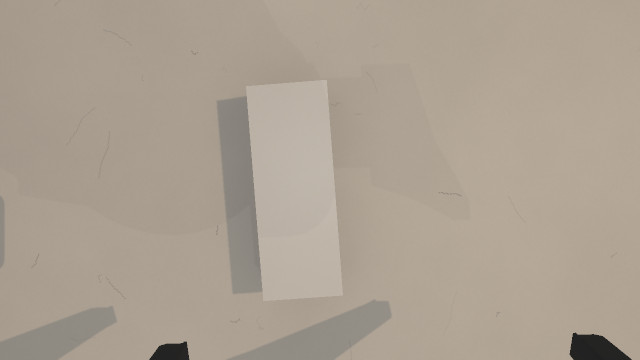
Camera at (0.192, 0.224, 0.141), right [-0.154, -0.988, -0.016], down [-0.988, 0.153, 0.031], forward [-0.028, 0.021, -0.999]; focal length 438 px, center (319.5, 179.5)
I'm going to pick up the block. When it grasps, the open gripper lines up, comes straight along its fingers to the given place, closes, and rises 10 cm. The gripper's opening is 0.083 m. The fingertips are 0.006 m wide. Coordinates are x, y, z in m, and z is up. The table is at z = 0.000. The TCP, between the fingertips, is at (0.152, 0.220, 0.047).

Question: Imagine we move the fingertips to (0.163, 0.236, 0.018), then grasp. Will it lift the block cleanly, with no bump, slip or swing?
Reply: No.
